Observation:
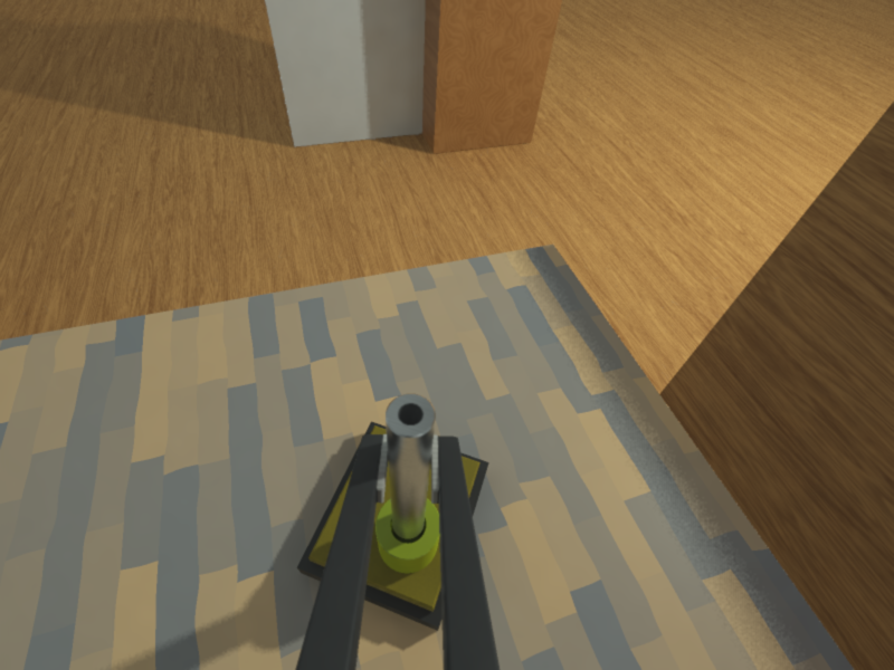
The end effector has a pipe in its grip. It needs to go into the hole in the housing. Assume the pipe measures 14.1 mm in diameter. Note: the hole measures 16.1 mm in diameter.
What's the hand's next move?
It's lined up and straight, so push it straight in.
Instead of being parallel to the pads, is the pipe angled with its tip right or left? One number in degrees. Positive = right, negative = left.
0
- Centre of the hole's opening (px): x=408, y=524
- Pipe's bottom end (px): x=408, y=522
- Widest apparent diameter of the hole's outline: 37 px
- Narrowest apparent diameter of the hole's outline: 36 px
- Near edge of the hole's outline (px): x=408, y=543
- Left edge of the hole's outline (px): x=390, y=524
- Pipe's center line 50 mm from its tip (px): x=409, y=478
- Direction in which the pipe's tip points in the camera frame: [-0.06, 0.62, 0.78]
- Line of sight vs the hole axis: 17°
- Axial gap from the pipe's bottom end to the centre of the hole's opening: 2.0 mm
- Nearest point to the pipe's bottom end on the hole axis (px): x=408, y=523
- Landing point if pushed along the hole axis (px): x=408, y=523
